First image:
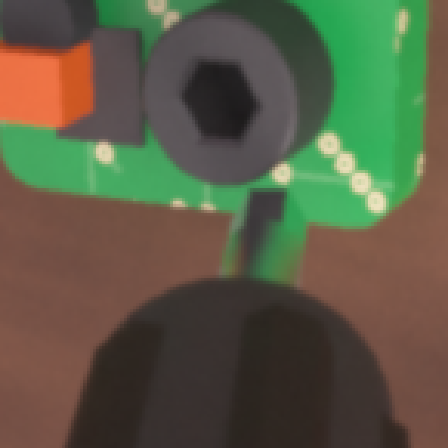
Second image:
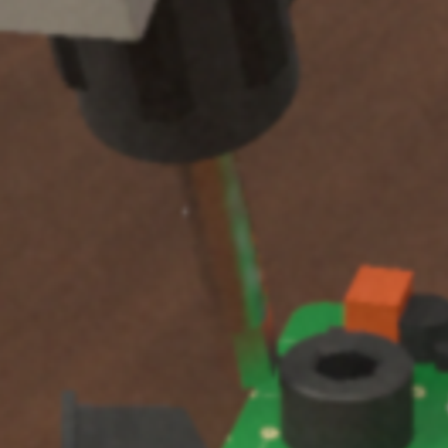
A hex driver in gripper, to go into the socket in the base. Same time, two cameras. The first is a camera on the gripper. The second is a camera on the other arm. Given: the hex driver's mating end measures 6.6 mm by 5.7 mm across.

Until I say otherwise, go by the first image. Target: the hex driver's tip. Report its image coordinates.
(269, 219)
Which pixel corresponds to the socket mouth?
(216, 102)
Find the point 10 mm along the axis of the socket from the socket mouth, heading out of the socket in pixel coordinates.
(165, 132)
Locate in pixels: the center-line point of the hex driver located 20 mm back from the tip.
(256, 301)
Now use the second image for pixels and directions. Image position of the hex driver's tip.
(251, 368)
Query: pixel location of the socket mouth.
(346, 362)
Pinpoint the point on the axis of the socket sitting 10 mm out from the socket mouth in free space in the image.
(344, 282)
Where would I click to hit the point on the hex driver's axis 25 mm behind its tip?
(217, 215)
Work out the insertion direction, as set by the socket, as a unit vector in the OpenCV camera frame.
[0.07, 0.90, 0.42]
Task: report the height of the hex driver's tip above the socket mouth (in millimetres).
1.2
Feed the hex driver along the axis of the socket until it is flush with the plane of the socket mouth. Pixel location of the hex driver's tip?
(251, 377)
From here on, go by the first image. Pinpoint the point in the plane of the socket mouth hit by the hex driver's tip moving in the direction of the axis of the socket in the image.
(274, 215)
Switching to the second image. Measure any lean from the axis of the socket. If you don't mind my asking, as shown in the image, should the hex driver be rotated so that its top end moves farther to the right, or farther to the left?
Its top end should move 6.2° farther to the right.
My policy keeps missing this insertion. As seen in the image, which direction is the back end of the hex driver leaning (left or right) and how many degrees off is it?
Left, 6.2 degrees
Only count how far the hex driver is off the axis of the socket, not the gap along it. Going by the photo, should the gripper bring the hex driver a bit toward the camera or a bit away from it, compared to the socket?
A bit away from the camera, 2.8 mm.
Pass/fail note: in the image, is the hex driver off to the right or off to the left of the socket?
Off to the left
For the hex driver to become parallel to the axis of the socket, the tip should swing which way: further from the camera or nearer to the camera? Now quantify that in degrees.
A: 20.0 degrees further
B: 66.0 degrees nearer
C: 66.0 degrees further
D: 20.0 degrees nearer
D
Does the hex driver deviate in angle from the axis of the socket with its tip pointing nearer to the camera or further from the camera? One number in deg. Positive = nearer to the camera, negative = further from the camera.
-20.0
